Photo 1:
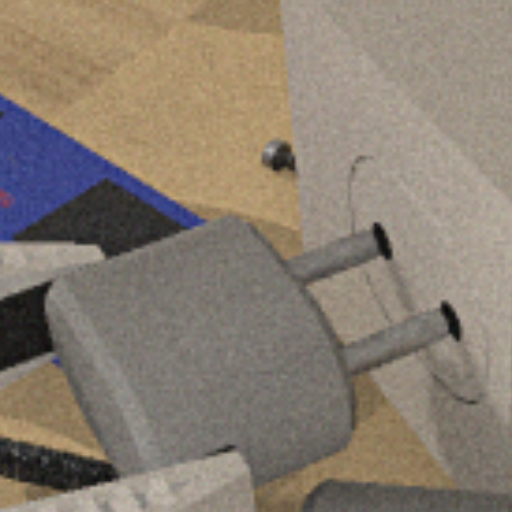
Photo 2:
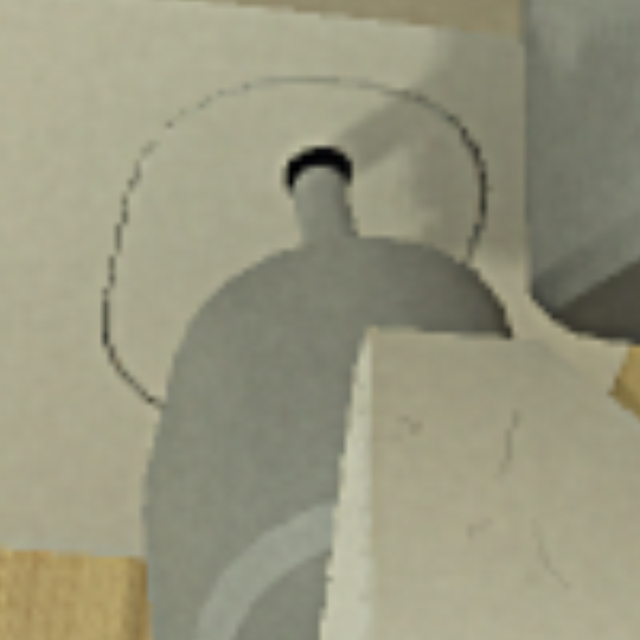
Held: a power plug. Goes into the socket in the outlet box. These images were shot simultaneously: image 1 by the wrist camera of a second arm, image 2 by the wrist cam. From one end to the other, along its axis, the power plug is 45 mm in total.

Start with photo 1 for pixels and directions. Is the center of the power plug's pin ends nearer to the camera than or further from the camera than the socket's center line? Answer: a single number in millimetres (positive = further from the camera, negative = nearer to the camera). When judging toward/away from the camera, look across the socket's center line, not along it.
-0.1
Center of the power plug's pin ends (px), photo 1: [407, 281]
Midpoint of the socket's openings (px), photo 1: [415, 280]
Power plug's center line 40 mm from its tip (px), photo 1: [137, 390]
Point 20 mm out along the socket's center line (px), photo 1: [284, 332]
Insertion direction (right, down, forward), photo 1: [0.87, -0.37, 0.34]
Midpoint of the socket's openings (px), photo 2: [293, 266]
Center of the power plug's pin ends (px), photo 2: [292, 275]
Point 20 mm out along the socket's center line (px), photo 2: [326, 431]
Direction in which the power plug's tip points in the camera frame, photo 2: [0.00, -0.54, 0.84]
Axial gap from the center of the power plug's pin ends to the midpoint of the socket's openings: 1.1 mm
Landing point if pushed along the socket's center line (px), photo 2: [290, 267]
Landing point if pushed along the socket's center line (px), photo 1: [415, 278]
